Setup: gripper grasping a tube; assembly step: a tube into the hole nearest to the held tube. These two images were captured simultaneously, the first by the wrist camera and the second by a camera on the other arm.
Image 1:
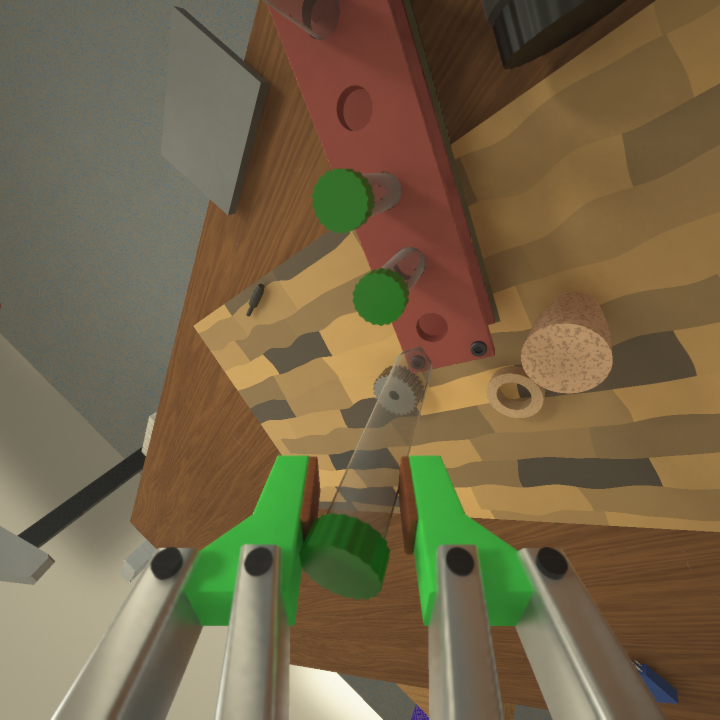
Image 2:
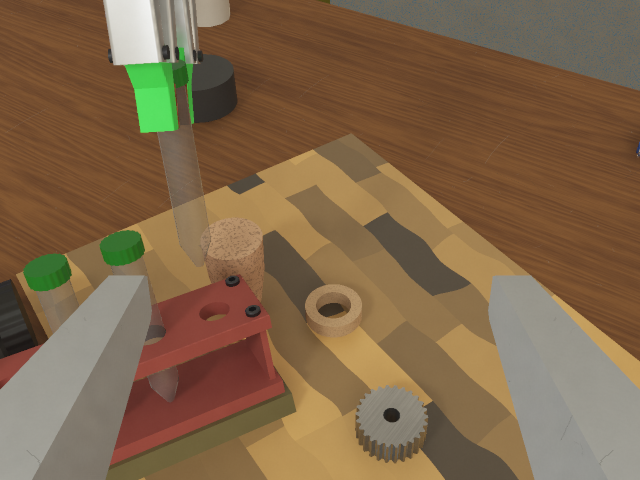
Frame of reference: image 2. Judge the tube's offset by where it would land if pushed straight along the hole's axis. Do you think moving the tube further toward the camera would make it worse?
Yes
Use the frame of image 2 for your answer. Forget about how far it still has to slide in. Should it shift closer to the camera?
No
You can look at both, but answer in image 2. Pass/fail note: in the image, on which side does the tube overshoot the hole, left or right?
Left
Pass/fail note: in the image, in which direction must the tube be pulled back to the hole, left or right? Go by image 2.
Right
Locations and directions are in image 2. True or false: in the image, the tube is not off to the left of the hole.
False
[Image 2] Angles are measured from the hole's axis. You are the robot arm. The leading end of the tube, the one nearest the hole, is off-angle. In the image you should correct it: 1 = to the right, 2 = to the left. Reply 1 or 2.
1
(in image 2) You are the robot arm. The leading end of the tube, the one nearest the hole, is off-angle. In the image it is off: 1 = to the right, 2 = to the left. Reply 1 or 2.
2
